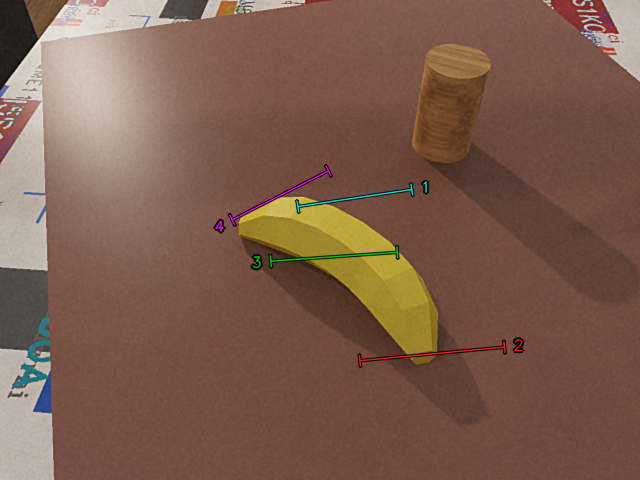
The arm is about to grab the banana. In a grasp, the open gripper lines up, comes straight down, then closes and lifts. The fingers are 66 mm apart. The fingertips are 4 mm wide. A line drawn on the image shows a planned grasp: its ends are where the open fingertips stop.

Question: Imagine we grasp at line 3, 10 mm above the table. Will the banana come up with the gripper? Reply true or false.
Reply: true
